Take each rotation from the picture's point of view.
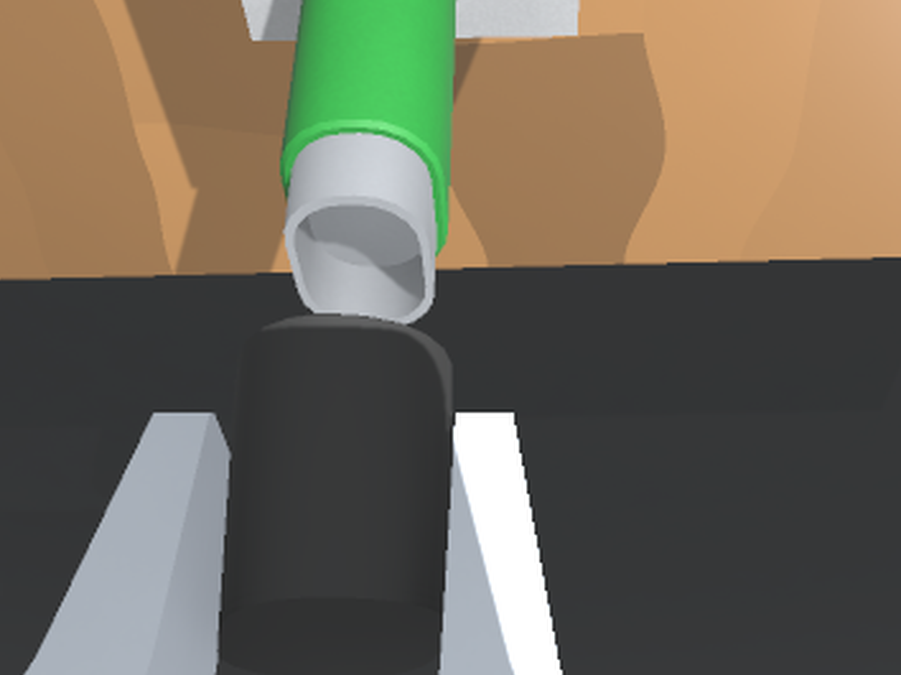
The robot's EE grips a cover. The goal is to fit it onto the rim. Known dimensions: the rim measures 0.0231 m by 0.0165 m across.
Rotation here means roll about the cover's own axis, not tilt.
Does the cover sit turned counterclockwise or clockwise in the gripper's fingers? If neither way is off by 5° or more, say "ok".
Clockwise
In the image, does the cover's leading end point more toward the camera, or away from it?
Away
